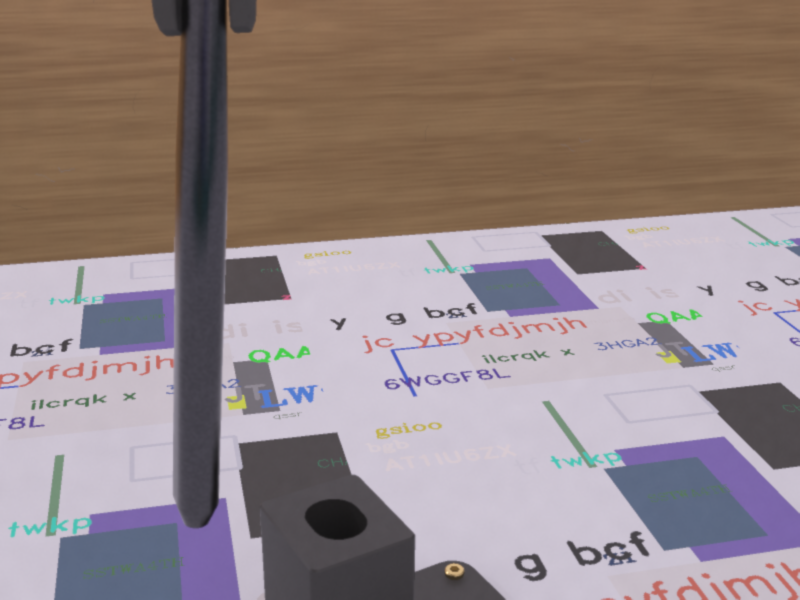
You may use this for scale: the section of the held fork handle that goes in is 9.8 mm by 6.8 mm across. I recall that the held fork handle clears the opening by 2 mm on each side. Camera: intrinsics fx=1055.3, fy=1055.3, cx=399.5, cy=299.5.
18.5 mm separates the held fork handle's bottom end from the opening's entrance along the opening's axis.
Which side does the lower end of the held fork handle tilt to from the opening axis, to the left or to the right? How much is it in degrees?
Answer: 5° left

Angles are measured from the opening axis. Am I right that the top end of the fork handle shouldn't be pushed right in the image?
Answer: Yes

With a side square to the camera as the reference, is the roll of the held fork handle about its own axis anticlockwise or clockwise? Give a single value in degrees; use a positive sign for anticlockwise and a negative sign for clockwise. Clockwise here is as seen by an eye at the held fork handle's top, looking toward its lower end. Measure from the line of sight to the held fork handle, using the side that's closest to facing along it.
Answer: 12

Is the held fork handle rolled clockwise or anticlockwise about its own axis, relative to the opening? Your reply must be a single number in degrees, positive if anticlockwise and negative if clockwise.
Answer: -8

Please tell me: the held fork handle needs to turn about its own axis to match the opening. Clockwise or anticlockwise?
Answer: anticlockwise

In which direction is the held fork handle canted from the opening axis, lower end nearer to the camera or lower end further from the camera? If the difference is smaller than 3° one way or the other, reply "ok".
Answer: ok

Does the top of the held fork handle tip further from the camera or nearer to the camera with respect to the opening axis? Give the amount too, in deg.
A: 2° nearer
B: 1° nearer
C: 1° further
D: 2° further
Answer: D

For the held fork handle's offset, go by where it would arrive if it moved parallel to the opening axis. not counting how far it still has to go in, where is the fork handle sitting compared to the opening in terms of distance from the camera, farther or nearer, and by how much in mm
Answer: nearer, 22.7 mm
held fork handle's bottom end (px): (195, 518)
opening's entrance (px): (335, 518)
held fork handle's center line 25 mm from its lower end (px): (197, 381)
